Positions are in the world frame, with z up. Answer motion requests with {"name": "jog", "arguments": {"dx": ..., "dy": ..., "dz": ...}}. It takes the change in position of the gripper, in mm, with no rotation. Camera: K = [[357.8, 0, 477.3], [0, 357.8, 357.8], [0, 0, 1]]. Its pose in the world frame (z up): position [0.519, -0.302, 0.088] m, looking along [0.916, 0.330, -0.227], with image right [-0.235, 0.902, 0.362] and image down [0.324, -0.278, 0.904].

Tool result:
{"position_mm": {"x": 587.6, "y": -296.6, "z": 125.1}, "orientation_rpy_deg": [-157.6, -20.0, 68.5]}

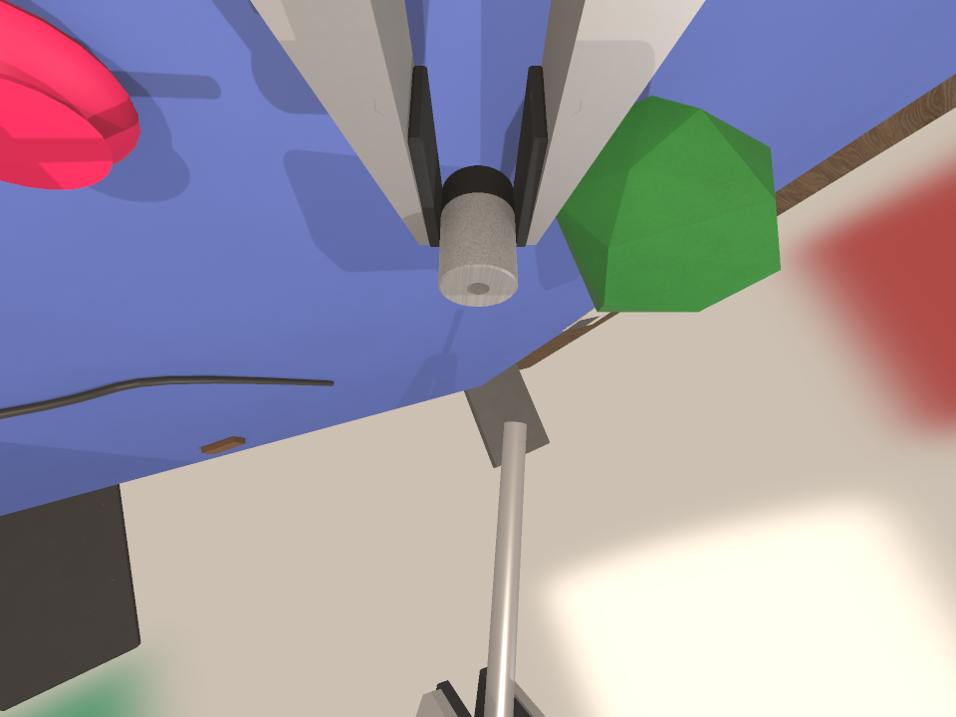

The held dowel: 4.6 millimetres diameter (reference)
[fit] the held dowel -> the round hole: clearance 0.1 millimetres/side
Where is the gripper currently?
{"x": 587.6, "y": -296.6, "z": 125.1}
